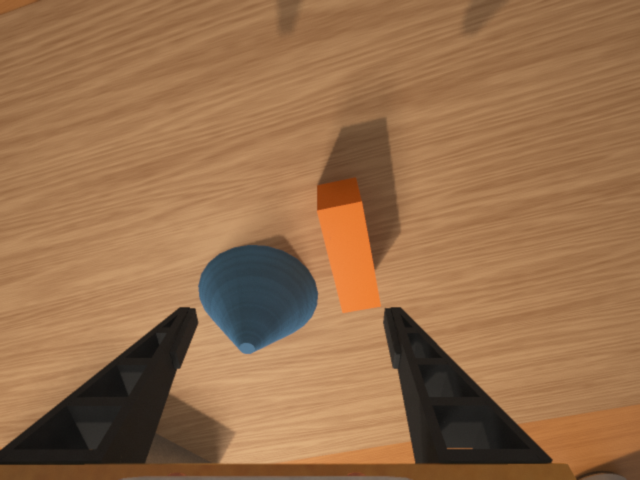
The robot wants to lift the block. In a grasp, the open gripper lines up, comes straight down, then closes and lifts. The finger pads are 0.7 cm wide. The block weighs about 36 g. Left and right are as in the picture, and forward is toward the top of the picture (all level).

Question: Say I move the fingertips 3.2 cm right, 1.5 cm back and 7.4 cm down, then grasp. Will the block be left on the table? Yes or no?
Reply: No
